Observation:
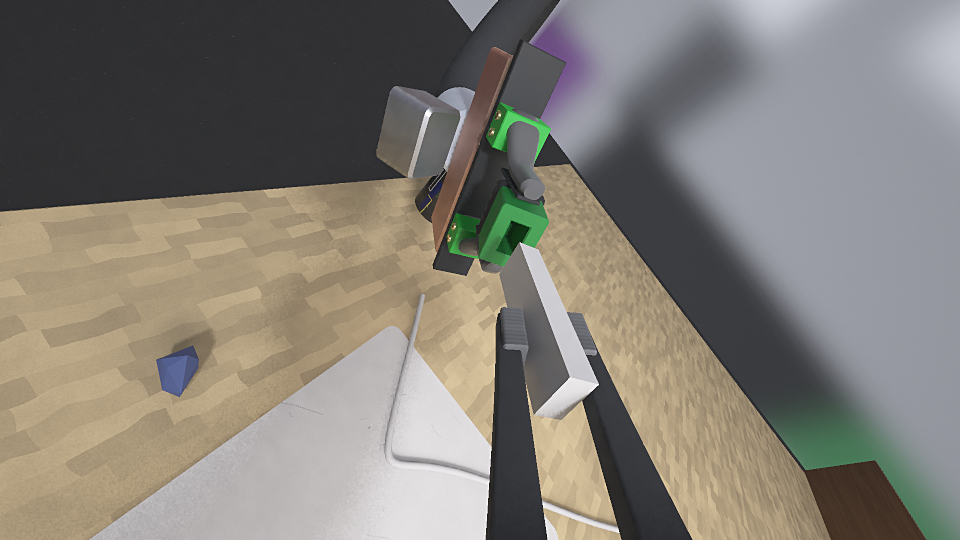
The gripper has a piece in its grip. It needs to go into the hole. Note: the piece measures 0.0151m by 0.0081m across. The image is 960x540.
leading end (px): (518, 262)
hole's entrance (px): (512, 240)
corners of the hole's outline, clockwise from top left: (511, 221), (530, 228), (514, 257), (496, 251)
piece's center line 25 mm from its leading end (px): (534, 308)
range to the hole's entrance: 14.1 cm
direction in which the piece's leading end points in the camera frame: [-0.10, -0.58, 0.81]
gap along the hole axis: 19.2 mm
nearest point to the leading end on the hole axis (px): (516, 265)
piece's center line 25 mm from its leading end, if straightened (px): (525, 306)
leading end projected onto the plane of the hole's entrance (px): (514, 236)

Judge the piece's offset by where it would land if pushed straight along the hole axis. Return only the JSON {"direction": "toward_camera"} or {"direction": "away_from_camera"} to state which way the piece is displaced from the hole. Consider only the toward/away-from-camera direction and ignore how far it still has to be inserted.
{"direction": "toward_camera"}

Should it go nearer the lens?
No

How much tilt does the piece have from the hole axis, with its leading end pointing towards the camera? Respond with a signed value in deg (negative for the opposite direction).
3

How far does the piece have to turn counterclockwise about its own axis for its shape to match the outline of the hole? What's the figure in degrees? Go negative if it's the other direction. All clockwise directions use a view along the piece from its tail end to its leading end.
4

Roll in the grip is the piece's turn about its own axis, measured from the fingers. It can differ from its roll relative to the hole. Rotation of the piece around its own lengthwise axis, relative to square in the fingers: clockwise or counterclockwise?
clockwise

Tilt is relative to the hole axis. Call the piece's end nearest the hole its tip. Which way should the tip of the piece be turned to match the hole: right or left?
Right

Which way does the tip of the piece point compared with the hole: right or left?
Left
